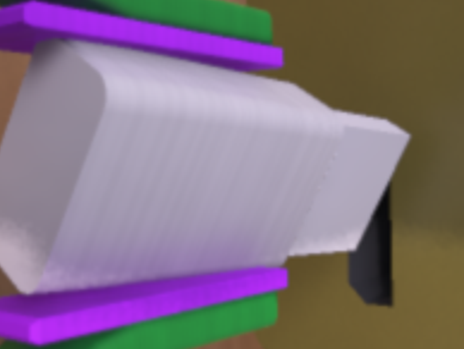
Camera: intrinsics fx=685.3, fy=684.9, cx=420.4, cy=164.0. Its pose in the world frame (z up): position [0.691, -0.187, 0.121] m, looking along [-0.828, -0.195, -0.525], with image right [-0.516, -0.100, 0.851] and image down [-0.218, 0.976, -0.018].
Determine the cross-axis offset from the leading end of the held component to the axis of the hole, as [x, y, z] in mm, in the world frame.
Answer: [-2.0, 8.6, -2.6]
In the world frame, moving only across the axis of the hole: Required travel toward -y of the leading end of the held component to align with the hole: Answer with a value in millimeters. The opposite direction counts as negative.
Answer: -8.6
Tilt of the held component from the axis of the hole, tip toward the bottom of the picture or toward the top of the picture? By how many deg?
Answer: down, 3 degrees
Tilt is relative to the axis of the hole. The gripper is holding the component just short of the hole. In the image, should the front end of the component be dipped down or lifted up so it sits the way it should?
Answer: up
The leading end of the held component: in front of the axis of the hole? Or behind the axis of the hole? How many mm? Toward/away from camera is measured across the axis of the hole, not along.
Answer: in front, 3.6 mm
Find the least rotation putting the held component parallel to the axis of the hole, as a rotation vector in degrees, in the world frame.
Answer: [0, 0, 3]
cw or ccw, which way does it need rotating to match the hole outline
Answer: ccw
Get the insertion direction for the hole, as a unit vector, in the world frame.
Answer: [-0.97, -0.23, 0.00]
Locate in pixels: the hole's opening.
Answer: (369, 242)
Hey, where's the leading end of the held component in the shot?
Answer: (363, 180)
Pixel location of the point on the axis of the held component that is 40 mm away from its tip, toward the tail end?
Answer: (76, 165)
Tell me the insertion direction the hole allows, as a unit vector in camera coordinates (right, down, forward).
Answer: [0.53, -0.01, 0.85]
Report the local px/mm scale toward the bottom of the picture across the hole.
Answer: 7.1
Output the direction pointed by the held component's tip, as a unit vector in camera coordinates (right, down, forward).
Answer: [0.53, 0.05, 0.85]
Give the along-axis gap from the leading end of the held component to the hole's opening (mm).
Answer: 4.6 mm
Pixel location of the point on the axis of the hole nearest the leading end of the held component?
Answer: (349, 246)
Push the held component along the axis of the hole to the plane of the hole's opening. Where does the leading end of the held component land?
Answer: (383, 179)
